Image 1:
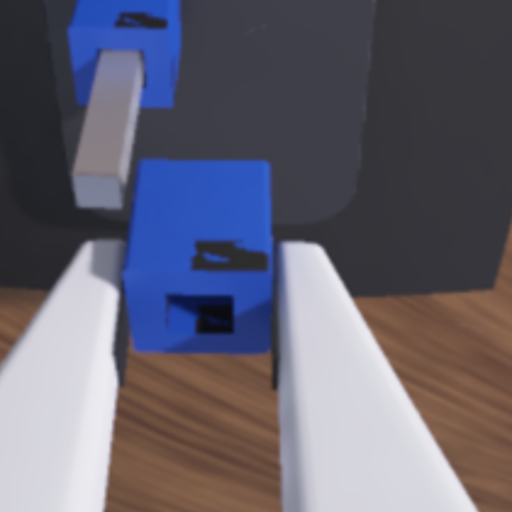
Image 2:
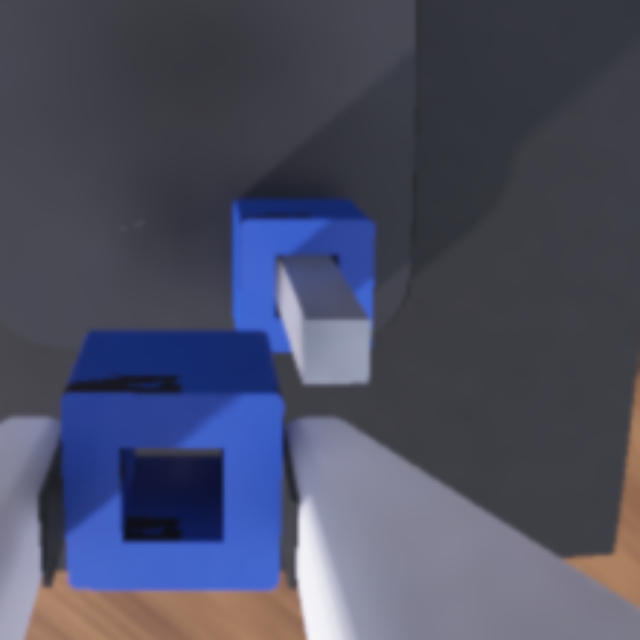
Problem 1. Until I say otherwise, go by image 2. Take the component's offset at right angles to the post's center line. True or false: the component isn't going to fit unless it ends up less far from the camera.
True
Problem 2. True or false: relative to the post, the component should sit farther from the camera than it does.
False
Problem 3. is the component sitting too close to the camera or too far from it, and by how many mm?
too far from the camera, 1.3 mm
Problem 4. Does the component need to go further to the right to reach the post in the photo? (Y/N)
Y
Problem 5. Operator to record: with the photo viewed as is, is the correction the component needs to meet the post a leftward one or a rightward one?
Rightward
